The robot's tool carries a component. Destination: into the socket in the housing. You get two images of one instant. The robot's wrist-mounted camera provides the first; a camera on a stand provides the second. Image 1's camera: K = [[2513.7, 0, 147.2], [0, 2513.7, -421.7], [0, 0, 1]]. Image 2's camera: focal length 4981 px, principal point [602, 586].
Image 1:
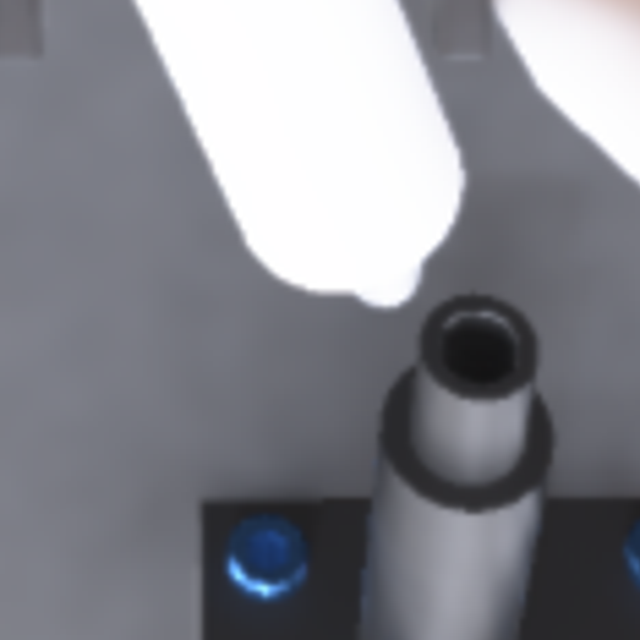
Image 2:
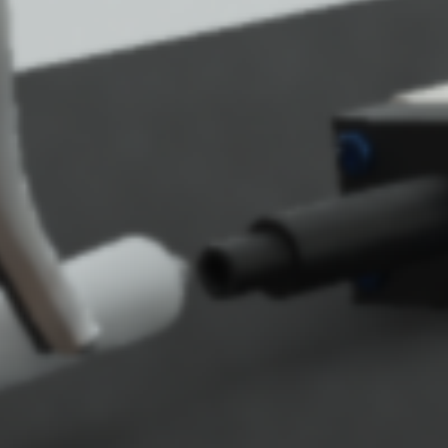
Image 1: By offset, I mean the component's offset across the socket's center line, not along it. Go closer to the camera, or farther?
Farther.

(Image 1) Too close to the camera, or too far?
Too close.

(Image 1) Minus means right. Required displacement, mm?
-6.2 mm

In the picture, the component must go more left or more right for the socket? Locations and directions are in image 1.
More right
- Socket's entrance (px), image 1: [479, 347]
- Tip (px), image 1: [388, 277]
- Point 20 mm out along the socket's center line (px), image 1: [505, 171]
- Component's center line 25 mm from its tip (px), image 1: [284, 35]
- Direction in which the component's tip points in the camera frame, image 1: [0.29, 0.71, 0.65]
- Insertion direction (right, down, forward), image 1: [0.01, 0.74, 0.68]
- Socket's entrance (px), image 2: [216, 273]
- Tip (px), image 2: [177, 271]
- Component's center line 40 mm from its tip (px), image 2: [19, 332]
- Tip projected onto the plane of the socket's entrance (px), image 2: [248, 253]
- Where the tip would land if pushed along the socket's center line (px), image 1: [377, 390]
